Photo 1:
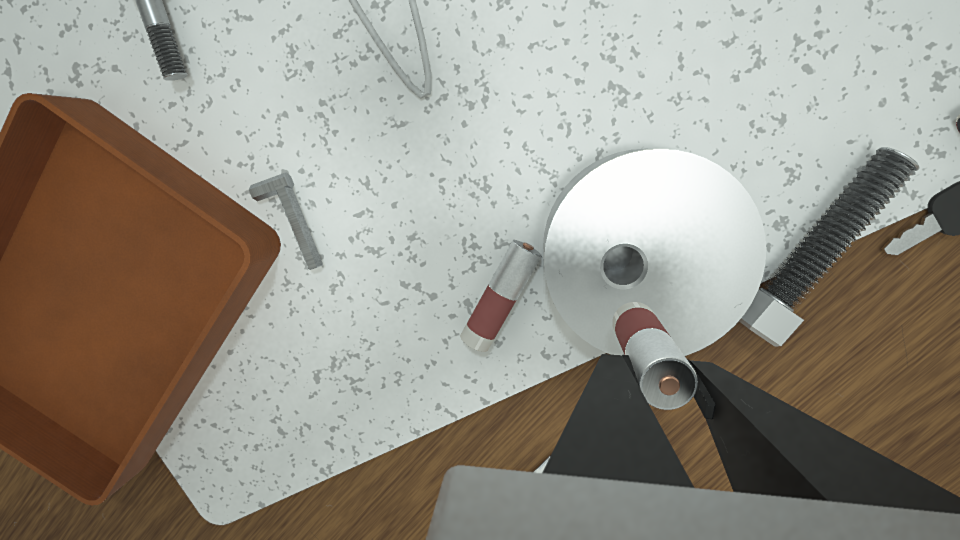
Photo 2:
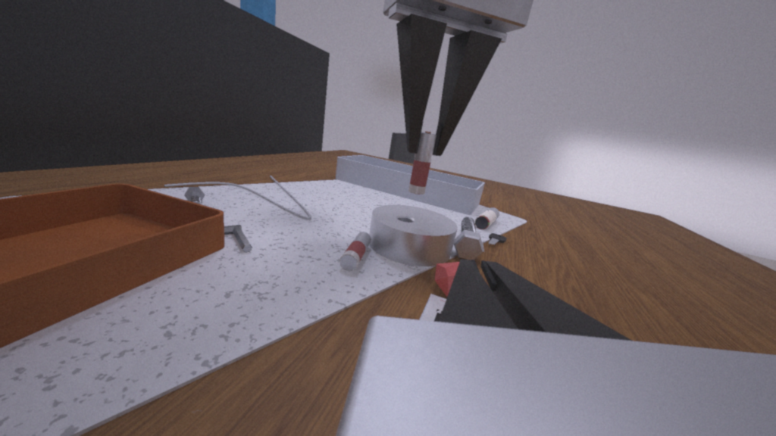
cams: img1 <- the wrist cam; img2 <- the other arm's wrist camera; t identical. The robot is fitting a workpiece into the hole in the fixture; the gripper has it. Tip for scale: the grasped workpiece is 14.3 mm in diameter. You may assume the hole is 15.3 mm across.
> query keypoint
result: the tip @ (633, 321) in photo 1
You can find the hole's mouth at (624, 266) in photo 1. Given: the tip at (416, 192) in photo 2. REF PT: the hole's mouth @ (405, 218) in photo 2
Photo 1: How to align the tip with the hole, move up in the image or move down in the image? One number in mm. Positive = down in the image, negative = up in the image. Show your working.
Tip at (633, 321), hole at (624, 266)
Gap along the axis ≈ 29.4 mm
Pushed straight in, it lands at (620, 298)
Its miss has a component of 31.6 px down in the image
Scale that way ≈ 2.51 px/mm
Offset = 31.6 / 2.51 = 12.6 mm
Answer: -12.6
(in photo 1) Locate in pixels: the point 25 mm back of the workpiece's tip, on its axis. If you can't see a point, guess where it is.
(648, 348)
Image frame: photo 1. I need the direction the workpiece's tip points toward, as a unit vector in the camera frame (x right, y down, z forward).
[0.09, -0.23, 0.97]
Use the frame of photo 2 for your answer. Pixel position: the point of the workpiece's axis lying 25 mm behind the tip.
(421, 163)
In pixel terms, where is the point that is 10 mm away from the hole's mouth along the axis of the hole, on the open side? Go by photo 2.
(407, 208)
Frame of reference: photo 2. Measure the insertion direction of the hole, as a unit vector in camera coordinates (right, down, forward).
[-0.15, 0.93, 0.32]
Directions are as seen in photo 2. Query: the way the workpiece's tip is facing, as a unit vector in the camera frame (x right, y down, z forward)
[-0.15, 0.93, 0.32]
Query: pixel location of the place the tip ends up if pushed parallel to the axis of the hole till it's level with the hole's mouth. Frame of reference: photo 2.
(410, 223)
